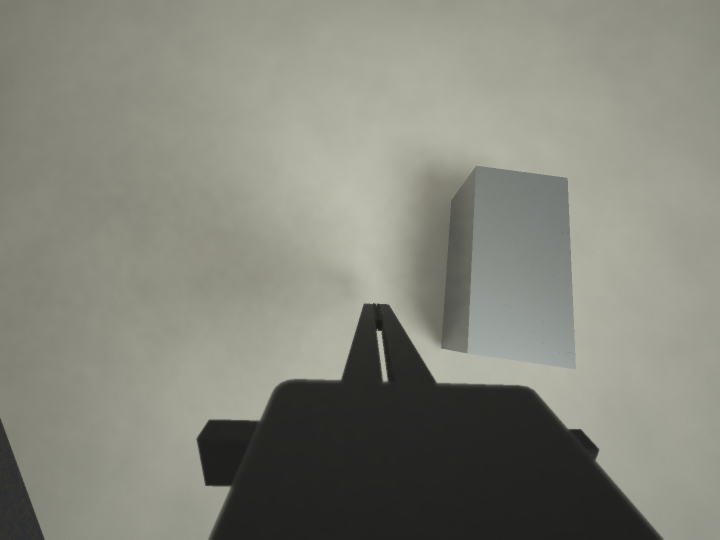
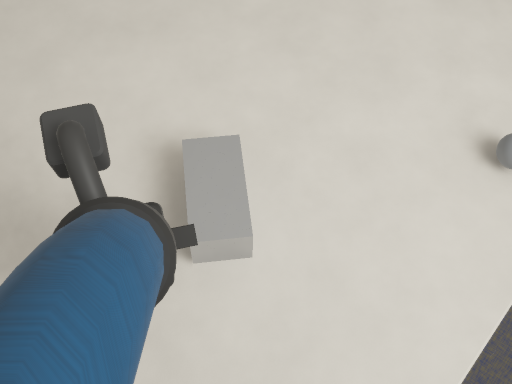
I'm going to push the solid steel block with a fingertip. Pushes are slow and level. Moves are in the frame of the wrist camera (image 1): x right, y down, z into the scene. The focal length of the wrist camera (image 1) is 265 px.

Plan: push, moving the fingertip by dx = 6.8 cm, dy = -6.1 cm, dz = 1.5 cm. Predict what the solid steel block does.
It slides, and turns clockwise by about 25° (seen from above).
